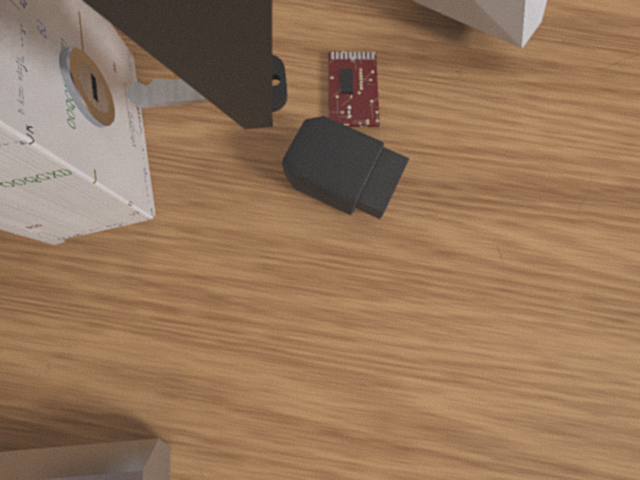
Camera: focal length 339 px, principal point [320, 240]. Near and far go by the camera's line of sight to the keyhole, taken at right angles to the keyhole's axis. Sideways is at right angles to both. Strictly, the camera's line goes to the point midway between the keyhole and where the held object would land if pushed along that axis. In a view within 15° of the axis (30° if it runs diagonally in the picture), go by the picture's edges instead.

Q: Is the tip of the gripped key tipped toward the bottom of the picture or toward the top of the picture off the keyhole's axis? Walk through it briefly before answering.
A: Tip at [128, 94]
30 mm back along its center line: [224, 86]
If it were straight, that would be at [223, 75]
The difference has a component of 10.9 px toward the bottom of the picture
At about 3.58 px/mm, that's 10.9 / 3.58 = 3.0 mm
Its back end leans asin(3.0 / 30) = 6° that way, so its tip points toward the top of the picture
Answer: Up
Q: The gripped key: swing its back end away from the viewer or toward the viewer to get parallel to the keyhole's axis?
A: Away
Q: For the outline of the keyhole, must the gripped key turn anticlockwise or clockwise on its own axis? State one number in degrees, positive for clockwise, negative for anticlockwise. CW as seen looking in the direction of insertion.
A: 3
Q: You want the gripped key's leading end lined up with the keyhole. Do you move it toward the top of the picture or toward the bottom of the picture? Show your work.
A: Tip at [128, 94], keyhole at [94, 87]
Gap along the axis ≈ 9.9 mm
Pushed straight in, it lands at [95, 101]
Its miss has a component of 13.6 px toward the bottom of the picture
Scale that way ≈ 3.77 px/mm
Offset = 13.6 / 3.77 = 3.6 mm
Answer: Up
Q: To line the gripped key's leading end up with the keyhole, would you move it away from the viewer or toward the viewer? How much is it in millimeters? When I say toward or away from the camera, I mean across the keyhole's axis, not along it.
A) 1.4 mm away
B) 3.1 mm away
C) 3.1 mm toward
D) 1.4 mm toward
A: B
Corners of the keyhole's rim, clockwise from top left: [90, 72], [95, 78], [98, 103], [93, 98]
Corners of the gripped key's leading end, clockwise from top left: [126, 88], [129, 92], [129, 100], [126, 96]
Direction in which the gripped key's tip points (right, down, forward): [-0.99, 0.10, -0.03]
